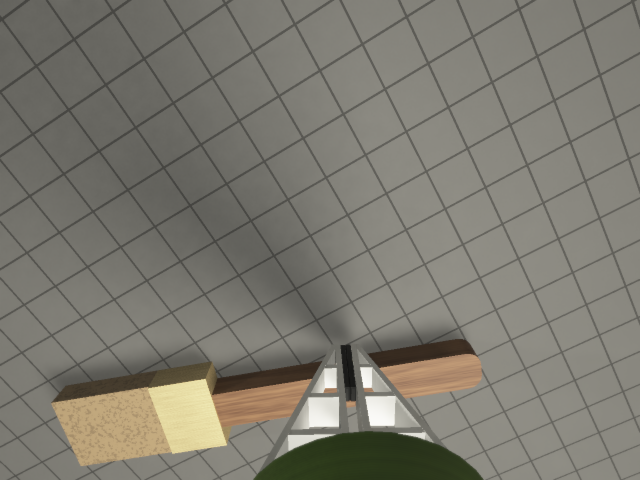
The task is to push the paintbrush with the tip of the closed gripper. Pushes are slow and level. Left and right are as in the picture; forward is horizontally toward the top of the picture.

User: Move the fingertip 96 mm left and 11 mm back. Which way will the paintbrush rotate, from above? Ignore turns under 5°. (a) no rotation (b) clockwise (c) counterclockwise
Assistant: a

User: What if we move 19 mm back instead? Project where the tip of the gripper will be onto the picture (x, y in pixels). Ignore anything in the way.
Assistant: (344, 387)

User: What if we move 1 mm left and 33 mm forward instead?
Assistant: (344, 282)
